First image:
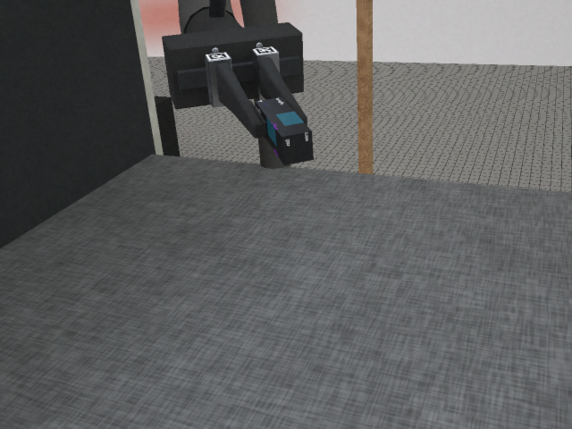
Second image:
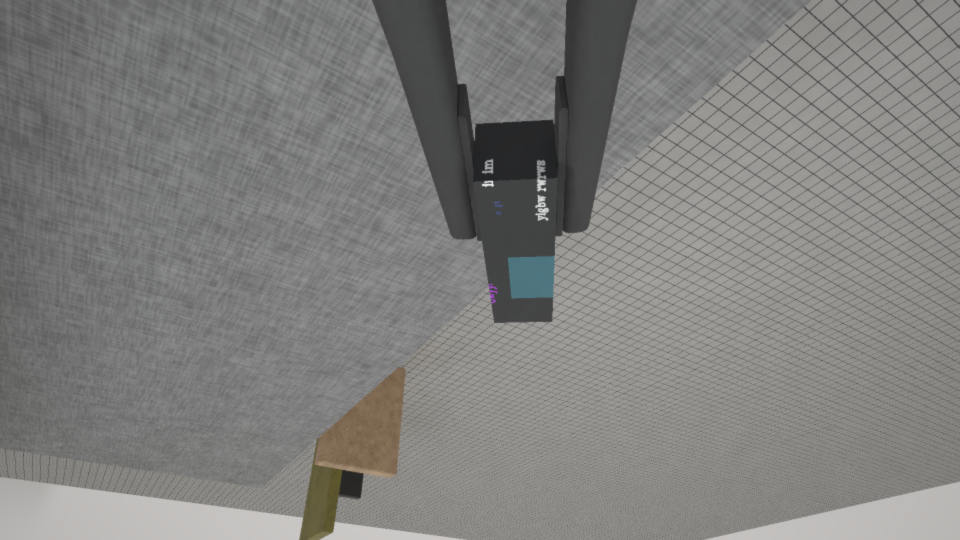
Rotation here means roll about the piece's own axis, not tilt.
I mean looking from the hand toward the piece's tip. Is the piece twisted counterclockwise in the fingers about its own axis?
no
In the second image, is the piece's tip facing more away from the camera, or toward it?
away
